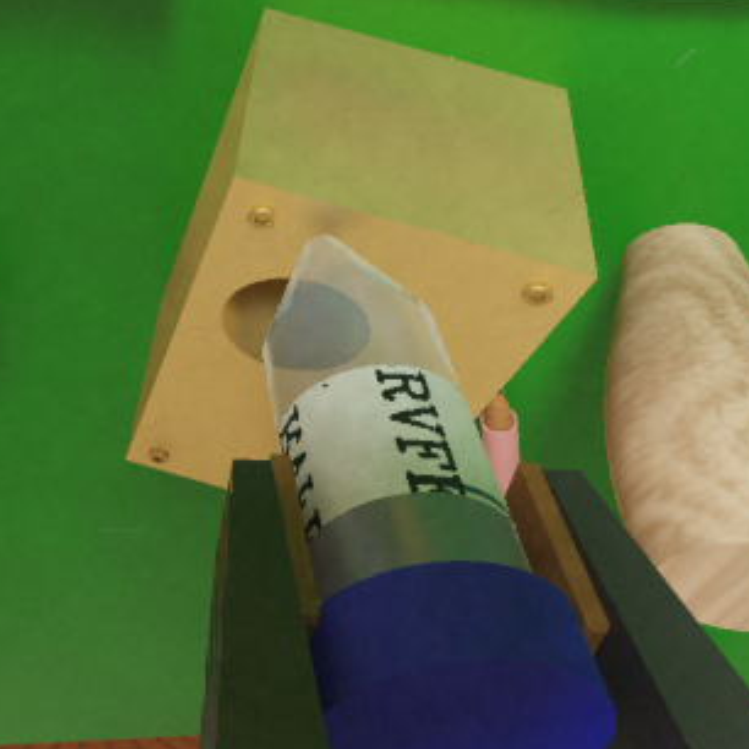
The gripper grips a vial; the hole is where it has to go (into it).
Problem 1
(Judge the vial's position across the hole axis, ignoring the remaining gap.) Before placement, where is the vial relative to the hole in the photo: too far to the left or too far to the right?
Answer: It's too far to the right.

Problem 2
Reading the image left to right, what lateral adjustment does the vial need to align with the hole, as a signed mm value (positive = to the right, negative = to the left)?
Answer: -2.9 mm

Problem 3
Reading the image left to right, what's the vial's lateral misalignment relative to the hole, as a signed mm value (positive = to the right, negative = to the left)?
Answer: +2.9 mm

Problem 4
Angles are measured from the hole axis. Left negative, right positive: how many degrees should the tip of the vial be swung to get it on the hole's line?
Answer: 13°

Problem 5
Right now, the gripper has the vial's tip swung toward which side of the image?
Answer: Left

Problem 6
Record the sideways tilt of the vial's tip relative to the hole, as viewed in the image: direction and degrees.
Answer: Left, 13°

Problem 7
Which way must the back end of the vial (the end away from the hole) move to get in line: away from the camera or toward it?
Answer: Away from the camera

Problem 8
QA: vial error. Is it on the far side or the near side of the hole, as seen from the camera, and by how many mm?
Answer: Near side, 20.8 mm

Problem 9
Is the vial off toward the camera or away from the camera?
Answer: toward the camera

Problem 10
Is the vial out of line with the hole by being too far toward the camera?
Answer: Yes
